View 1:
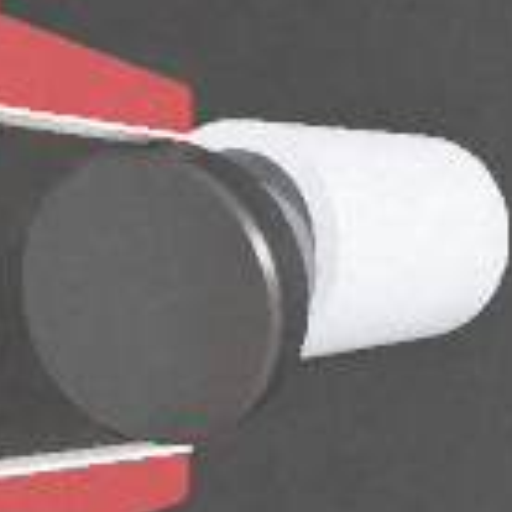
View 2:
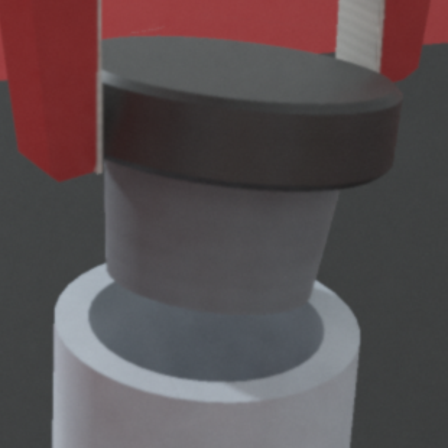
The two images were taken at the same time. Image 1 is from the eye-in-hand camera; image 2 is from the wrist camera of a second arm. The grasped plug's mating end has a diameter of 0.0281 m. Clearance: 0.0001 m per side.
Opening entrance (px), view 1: (232, 244)
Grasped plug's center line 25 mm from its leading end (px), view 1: (147, 299)
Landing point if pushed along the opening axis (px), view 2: (206, 303)
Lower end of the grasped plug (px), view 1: (237, 262)
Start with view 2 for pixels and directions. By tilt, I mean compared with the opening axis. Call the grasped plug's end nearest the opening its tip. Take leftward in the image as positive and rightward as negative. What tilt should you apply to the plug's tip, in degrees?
-3.7°
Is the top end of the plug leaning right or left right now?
Right
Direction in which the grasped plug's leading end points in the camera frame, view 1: [0.48, -0.24, 0.84]
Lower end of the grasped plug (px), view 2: (207, 278)
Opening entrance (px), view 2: (204, 319)
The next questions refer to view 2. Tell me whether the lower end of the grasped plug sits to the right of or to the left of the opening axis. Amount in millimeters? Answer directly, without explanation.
0.0 mm
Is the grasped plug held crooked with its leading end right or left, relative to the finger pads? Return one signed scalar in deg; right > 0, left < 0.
-12.5
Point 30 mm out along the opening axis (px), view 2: (217, 92)
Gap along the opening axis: 3.5 mm
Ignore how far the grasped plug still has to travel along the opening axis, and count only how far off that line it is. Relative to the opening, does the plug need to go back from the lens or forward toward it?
Forward toward the lens, 4.1 mm.
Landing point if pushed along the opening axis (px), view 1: (251, 262)
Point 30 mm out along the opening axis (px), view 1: (101, 250)
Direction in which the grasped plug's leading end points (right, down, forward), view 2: [-0.07, 0.97, 0.22]
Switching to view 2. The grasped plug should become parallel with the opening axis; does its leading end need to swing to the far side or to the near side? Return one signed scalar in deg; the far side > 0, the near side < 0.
10.2
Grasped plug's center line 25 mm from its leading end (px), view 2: (231, 82)
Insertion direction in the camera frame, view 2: [0.03, 0.93, 0.38]
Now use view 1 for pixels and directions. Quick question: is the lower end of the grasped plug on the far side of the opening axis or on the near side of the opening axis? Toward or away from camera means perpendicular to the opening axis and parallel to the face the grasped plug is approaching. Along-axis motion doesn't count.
Near side
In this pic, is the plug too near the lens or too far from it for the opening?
Too near
